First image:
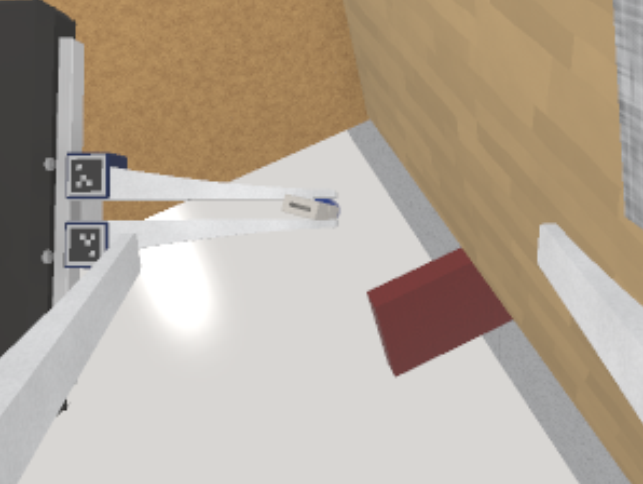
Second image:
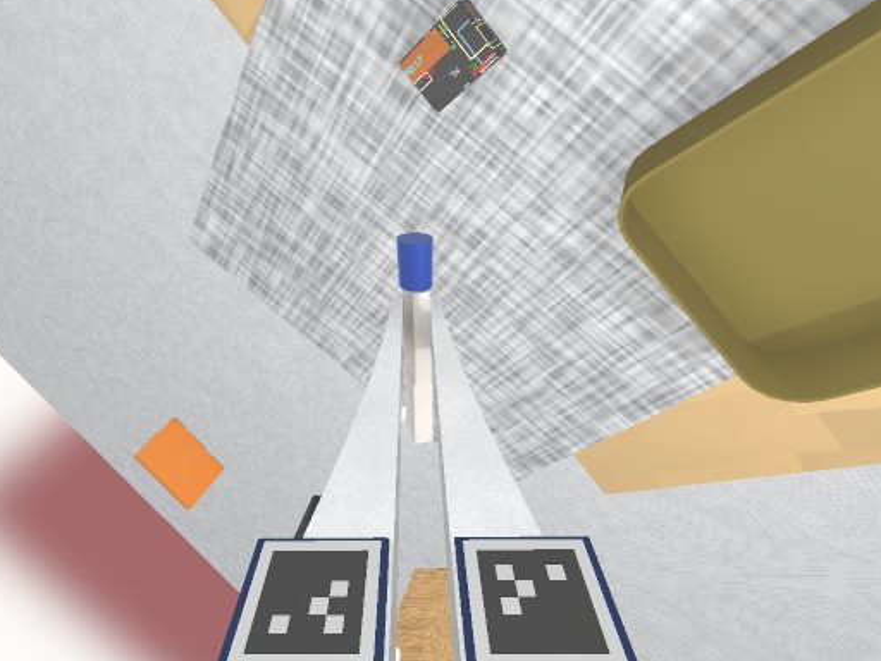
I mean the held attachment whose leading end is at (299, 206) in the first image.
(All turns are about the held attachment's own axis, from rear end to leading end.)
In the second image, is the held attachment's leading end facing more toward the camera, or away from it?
Away
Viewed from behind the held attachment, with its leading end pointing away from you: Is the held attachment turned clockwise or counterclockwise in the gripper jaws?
Counterclockwise
